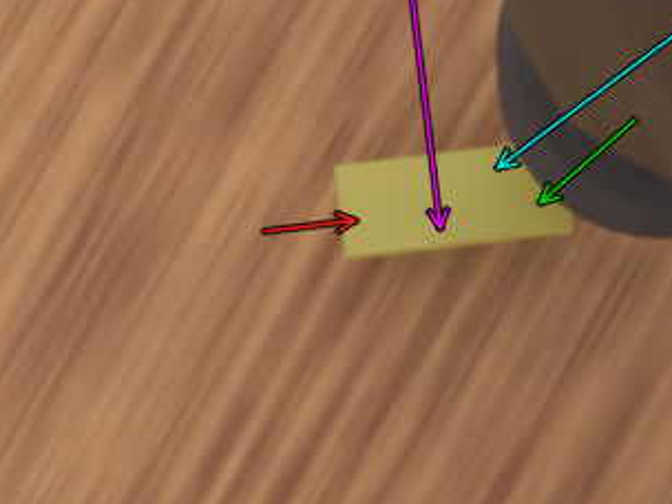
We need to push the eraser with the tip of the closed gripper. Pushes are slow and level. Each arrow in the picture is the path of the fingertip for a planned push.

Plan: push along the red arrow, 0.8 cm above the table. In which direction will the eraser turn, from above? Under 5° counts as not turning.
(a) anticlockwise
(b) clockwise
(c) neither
c
